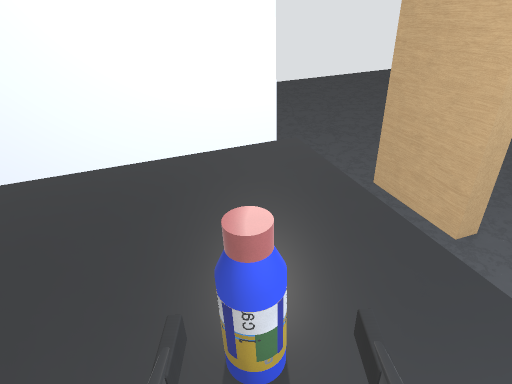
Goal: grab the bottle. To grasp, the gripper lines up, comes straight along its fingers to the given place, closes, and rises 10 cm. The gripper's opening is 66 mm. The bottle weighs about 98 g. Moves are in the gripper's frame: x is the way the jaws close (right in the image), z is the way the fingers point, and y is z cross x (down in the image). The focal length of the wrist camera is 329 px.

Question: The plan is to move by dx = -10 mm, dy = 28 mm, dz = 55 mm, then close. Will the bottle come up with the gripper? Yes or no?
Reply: Yes

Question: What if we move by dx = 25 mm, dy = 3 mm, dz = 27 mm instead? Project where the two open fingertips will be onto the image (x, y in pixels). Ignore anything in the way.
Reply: [250, 280] and [393, 275]

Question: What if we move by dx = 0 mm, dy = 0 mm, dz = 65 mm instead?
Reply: [206, 227] and [323, 223]

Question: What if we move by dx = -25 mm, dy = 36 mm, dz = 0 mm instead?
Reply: [140, 382] and [288, 378]
